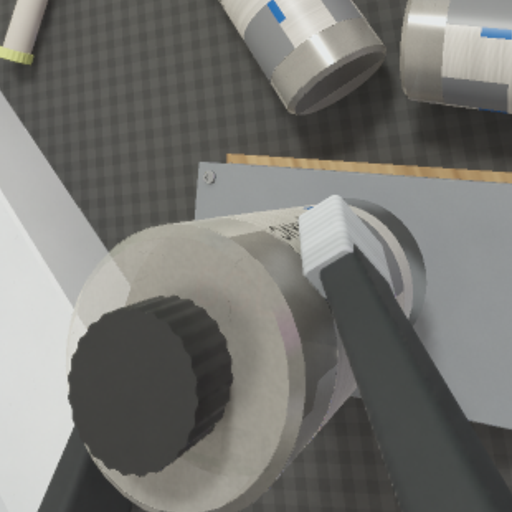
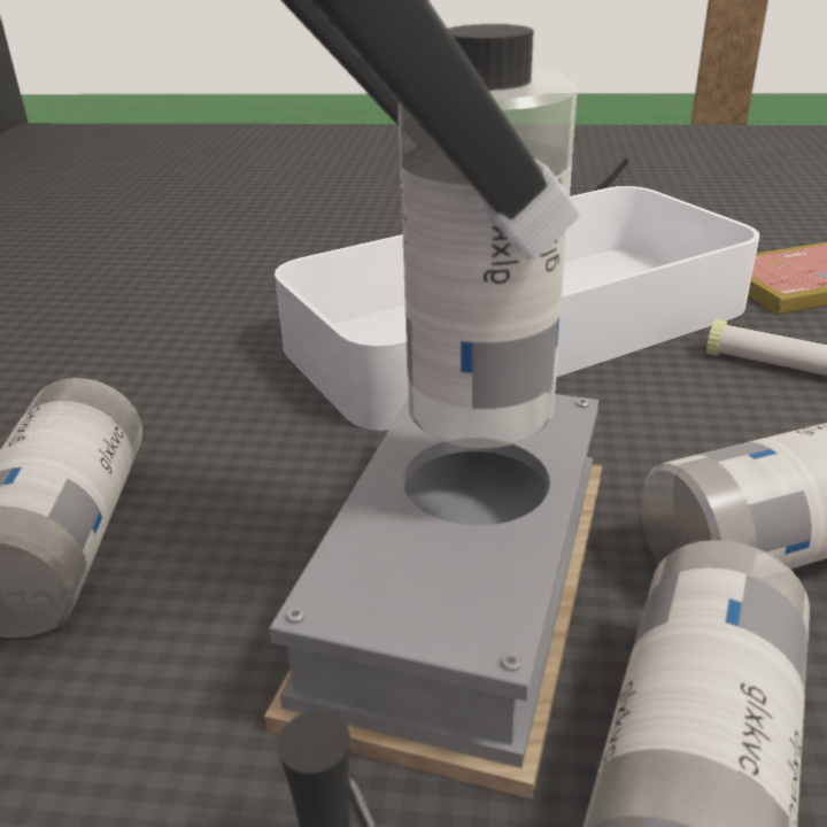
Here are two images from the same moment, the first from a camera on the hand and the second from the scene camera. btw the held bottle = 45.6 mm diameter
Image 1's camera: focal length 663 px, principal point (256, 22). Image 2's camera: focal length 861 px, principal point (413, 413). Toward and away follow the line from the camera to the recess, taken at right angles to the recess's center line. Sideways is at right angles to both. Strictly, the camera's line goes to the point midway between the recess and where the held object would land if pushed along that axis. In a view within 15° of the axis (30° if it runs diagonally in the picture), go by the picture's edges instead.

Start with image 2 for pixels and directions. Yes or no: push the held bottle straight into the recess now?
No. Move the held bottle 3.2 mm away from the camera. Then push it straight in.
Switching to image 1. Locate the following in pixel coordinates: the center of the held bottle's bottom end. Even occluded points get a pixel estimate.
(337, 281)
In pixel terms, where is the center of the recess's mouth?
(352, 273)
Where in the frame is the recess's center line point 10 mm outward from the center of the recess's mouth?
(344, 277)
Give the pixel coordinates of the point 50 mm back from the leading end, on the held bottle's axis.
(277, 312)
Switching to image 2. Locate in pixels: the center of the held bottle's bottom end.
(480, 411)
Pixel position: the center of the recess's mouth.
(476, 478)
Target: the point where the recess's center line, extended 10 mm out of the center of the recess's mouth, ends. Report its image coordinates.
(476, 454)
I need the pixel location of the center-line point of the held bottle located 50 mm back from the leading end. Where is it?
(483, 262)
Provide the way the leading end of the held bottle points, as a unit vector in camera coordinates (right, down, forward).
[0.03, 0.85, 0.53]
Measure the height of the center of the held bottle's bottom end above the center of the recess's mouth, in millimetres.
28.9 mm
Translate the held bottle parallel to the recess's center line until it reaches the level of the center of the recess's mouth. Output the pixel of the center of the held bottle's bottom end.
(479, 484)
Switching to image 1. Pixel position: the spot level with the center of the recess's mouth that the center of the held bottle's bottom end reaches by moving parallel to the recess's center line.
(360, 269)
